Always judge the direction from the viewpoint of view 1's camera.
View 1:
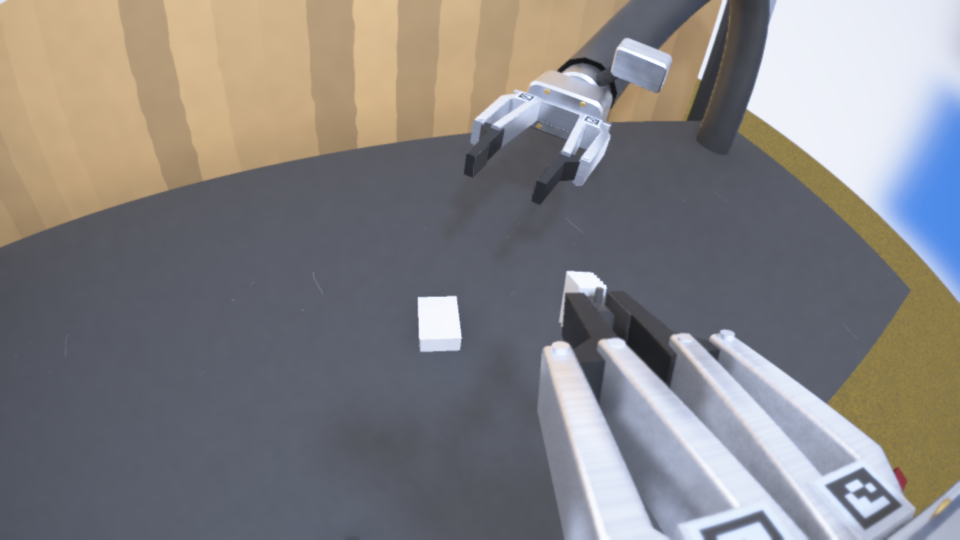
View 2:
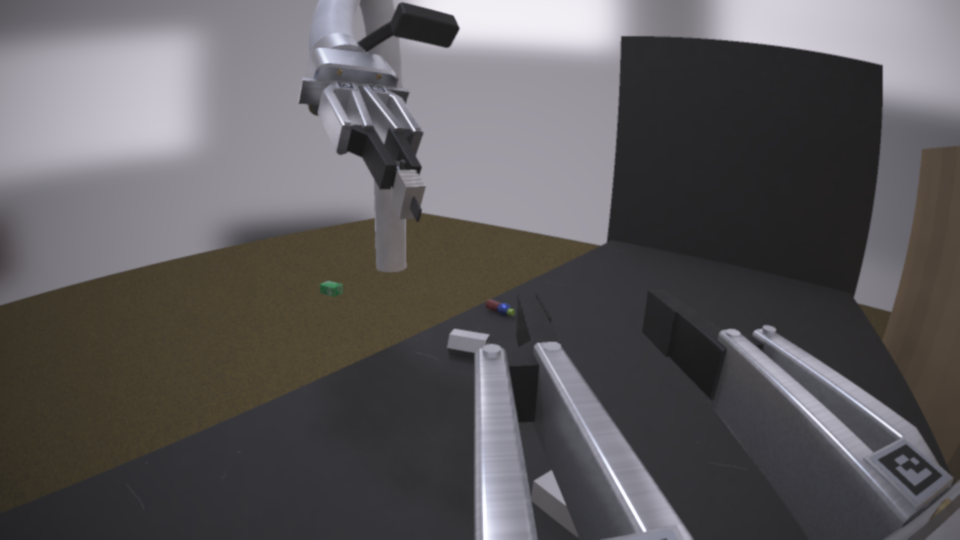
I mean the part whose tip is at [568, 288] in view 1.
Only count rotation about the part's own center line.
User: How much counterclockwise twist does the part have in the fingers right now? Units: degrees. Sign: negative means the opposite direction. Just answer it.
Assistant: -4.4
